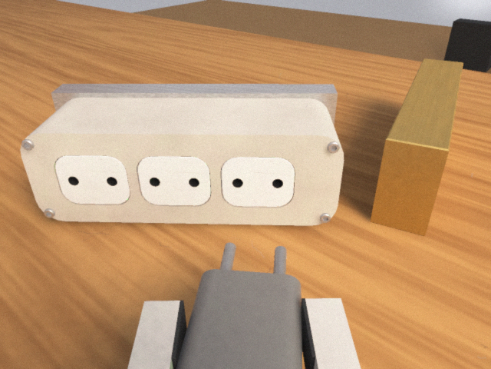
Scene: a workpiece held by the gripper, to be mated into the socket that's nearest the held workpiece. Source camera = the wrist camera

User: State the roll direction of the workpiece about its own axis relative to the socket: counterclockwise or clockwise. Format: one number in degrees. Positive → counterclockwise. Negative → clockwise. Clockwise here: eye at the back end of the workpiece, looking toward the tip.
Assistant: 0

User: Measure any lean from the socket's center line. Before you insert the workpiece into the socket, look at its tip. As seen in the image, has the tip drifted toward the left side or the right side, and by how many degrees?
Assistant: The right side, 4 degrees

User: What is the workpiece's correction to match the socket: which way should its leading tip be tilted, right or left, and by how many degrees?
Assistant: Left, 4 degrees

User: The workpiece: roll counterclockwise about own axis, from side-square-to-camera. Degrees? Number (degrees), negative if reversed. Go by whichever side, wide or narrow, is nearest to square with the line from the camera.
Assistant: 5

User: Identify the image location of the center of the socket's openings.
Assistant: [257, 183]

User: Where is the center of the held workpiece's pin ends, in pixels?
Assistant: [255, 247]

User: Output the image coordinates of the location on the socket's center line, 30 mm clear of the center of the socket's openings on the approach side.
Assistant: [256, 221]

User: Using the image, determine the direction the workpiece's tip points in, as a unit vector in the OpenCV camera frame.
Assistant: [0.12, -0.52, 0.85]

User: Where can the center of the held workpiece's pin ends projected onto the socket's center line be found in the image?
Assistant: [256, 247]

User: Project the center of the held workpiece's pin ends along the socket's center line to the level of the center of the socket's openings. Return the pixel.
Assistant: [257, 183]
